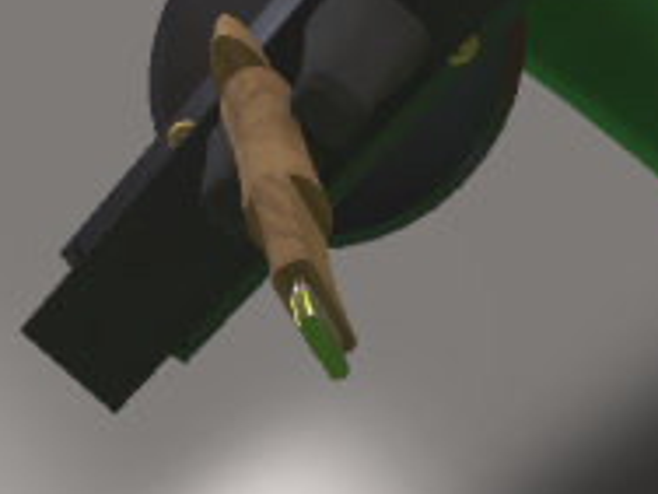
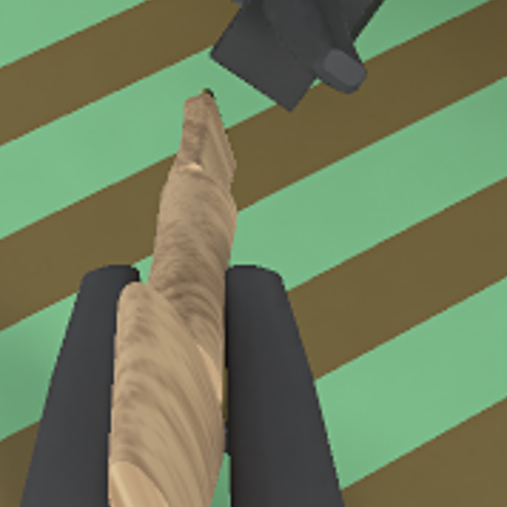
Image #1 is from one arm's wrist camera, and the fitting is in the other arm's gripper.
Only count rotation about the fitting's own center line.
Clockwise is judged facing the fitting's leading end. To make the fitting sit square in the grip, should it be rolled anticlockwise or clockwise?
anticlockwise
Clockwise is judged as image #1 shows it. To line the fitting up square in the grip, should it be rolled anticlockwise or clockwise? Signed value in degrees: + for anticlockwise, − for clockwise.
18
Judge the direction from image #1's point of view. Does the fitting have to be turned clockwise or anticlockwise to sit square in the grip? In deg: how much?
anticlockwise, 18°
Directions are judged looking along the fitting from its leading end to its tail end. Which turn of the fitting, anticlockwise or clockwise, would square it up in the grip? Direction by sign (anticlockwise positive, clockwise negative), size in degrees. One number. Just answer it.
18
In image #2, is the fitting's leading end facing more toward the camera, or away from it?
away
